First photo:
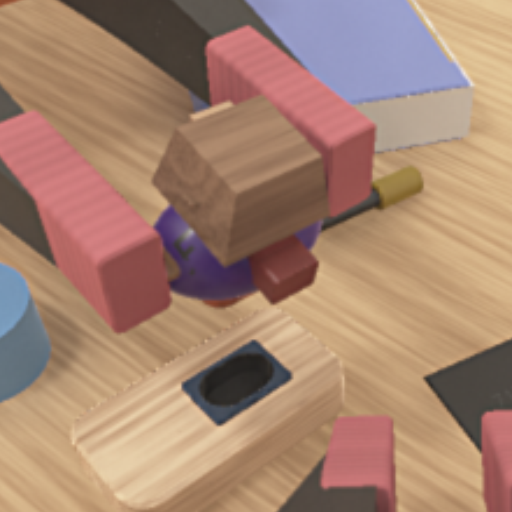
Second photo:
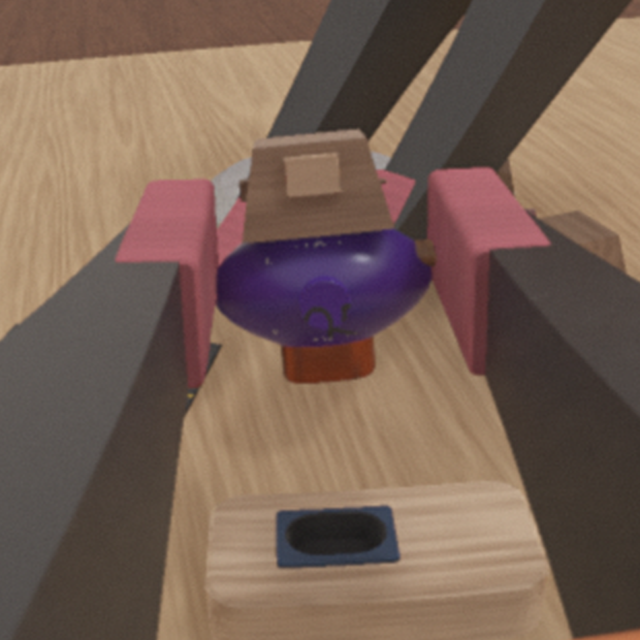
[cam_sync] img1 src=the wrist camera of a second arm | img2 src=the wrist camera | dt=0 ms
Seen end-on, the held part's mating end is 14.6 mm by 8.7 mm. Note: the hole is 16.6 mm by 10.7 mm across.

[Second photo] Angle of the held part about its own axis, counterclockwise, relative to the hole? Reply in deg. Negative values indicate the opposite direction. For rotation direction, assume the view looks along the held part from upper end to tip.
0

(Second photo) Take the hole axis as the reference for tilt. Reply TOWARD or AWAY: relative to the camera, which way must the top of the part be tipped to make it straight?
TOWARD

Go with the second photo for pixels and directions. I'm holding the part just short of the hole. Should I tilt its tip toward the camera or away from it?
Away from the camera.

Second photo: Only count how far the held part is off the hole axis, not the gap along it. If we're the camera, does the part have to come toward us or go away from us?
toward us

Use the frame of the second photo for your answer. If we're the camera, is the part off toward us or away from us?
away from us

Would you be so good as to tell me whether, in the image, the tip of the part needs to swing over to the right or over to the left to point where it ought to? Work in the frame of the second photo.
It needs to swing 4° over to the left.

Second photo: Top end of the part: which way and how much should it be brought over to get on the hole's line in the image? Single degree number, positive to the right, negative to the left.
4°
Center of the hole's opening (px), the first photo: (236, 378)
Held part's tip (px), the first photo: (230, 284)
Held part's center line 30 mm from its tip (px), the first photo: (245, 173)
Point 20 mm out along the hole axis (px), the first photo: (226, 315)
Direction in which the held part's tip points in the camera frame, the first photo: [-0.24, 0.53, 0.81]
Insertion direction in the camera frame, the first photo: [-0.04, 0.66, 0.75]
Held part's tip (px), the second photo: (330, 374)
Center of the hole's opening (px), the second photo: (336, 532)
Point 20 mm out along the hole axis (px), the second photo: (335, 438)
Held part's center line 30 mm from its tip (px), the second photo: (312, 184)
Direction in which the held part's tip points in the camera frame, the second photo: [0.10, 0.99, 0.04]
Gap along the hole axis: 30 mm
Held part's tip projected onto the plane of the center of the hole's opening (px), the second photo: (331, 522)
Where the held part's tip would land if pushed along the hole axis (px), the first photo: (246, 384)

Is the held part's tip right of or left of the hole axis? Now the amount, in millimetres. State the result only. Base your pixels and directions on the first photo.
Right, 2 mm

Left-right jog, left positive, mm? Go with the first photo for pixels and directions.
2 mm
